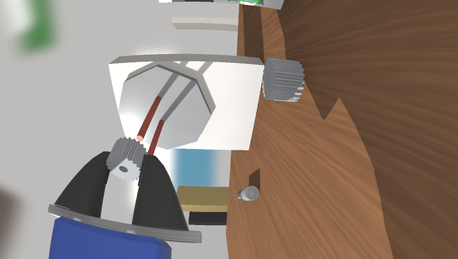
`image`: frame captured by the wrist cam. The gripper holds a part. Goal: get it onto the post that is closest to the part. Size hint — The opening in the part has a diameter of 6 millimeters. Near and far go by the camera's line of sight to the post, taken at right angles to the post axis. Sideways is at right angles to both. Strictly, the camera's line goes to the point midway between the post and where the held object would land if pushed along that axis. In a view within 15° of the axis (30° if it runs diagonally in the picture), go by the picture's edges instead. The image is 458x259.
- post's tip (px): (139, 138)
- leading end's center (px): (130, 150)
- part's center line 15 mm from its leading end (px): (124, 166)
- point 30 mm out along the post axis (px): (126, 169)
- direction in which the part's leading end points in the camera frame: [-0.07, -0.61, 0.79]
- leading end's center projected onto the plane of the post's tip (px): (136, 138)
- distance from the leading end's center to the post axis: 2.6 mm
